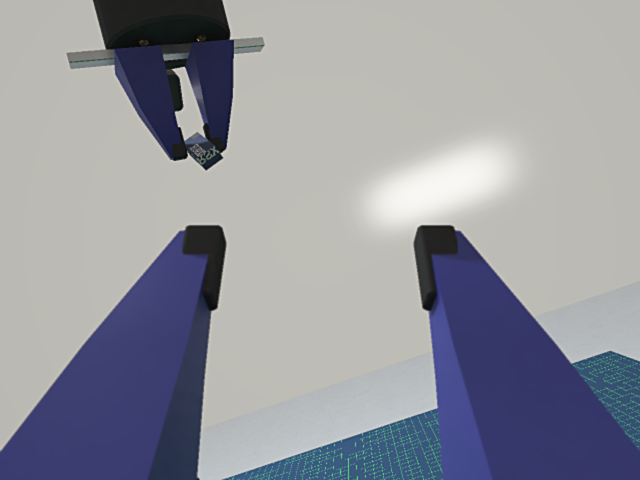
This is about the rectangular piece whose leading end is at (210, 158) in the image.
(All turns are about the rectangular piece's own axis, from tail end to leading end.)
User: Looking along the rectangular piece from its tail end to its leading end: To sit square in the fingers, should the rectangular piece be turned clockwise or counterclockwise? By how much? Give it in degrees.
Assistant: 26.2° counterclockwise
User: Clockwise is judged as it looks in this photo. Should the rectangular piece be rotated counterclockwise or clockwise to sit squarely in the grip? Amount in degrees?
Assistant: 26.2° clockwise
